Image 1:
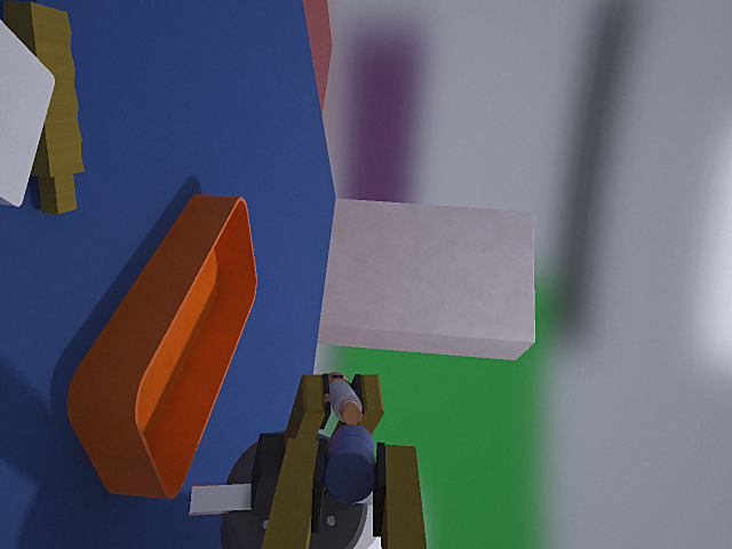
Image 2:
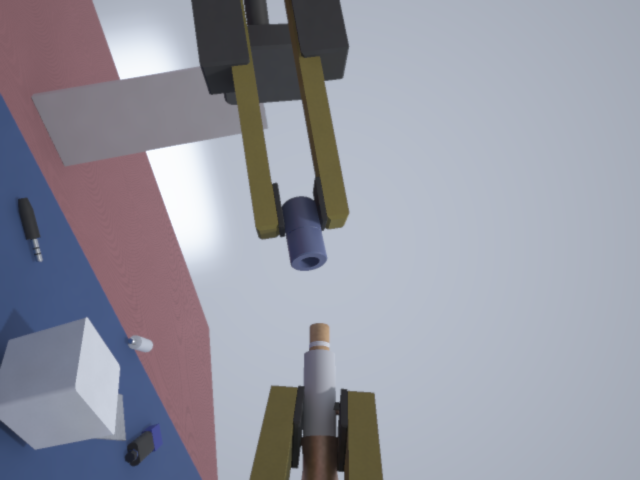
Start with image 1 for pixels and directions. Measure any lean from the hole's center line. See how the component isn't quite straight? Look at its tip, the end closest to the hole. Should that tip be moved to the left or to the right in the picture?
Left
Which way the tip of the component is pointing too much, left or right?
It points too much to the right.
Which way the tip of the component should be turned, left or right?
It should be turned to the left.
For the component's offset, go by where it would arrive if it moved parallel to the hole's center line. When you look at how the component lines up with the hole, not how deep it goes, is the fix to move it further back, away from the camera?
Yes
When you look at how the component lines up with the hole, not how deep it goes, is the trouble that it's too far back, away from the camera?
No
